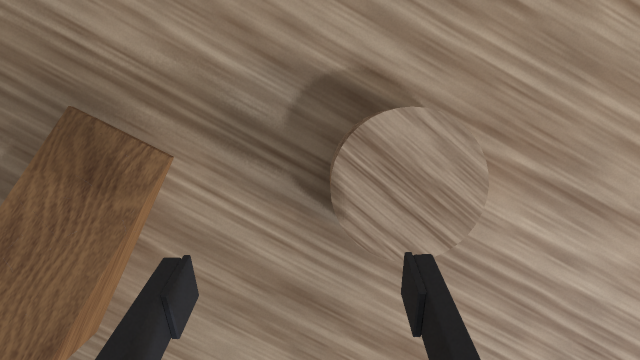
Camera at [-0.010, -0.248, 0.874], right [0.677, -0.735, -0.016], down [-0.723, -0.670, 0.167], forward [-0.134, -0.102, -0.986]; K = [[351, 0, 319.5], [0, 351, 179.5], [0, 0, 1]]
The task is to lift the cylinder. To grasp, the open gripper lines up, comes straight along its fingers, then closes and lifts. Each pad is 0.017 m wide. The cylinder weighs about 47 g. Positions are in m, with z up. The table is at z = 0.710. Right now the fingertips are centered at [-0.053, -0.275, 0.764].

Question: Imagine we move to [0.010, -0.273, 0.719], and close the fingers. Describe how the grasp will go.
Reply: It's held firmly, and lifts cleanly.

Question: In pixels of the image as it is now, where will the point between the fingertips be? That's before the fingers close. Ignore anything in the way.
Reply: [398, 127]

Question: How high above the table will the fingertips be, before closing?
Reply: 0.009 m
